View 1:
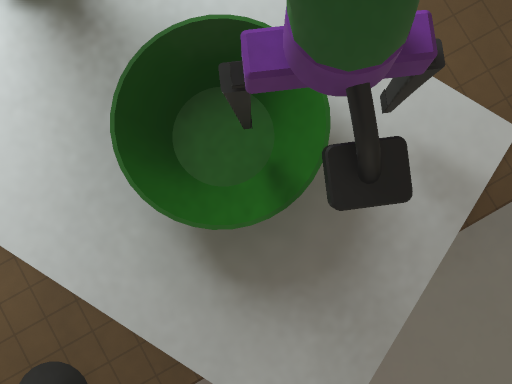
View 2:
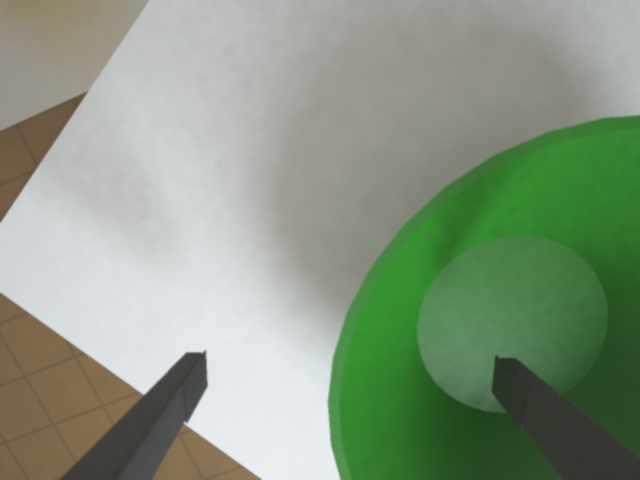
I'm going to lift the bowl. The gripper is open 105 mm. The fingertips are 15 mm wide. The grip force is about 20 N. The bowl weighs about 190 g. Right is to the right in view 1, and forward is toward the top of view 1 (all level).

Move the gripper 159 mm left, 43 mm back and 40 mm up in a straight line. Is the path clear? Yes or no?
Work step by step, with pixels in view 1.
Path of the gripper's tip: (316, 112) to (106, 156)
Height above the table: 39 mm to 79 mm
After 48 mm, a finger hits the bowl at (327, 103).
Answer: No
